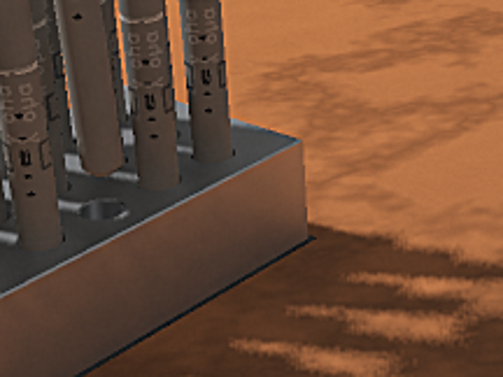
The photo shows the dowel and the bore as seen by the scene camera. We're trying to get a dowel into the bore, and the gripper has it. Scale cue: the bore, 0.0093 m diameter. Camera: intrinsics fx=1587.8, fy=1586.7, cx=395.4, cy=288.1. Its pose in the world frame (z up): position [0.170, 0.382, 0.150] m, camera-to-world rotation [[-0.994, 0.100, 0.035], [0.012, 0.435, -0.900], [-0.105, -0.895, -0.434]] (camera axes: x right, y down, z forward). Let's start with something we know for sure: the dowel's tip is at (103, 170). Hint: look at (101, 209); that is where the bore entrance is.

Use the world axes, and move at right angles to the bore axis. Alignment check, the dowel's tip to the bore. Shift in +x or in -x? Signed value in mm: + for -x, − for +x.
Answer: -1
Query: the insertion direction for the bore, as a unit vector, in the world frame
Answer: [0.08, -0.07, -0.99]
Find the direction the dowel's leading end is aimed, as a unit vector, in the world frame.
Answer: [0.06, -0.09, -0.99]
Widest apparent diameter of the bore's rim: 45 px
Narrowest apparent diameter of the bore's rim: 19 px
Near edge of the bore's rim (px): (103, 218)
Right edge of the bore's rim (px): (124, 206)
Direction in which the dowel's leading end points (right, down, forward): [0.05, 0.86, 0.51]
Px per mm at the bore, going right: 4.9
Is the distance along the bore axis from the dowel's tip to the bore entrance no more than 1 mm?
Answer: No
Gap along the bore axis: 9 mm
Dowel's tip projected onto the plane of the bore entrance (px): (108, 209)
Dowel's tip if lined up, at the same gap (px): (96, 169)
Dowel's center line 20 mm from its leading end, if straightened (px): (92, 79)
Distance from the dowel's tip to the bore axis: 1 mm
